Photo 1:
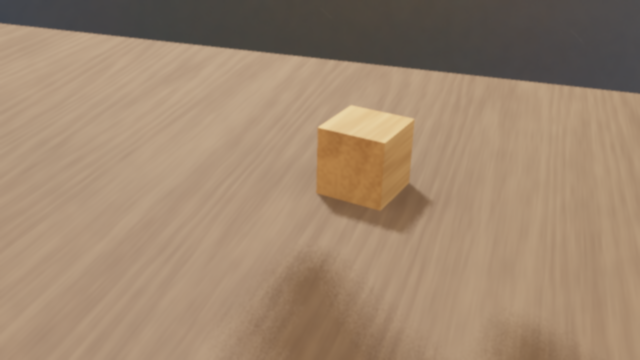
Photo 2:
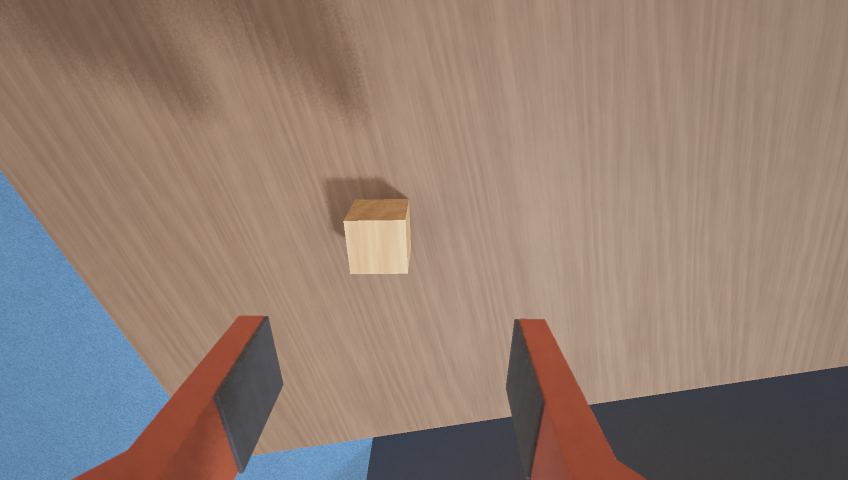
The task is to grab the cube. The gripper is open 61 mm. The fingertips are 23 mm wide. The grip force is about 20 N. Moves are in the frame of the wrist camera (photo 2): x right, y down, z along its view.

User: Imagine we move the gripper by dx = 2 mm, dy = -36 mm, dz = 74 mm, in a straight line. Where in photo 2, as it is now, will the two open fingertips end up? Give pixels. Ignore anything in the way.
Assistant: (343, 225) and (476, 226)

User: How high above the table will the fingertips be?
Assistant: 39 mm

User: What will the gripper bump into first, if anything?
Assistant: Nothing
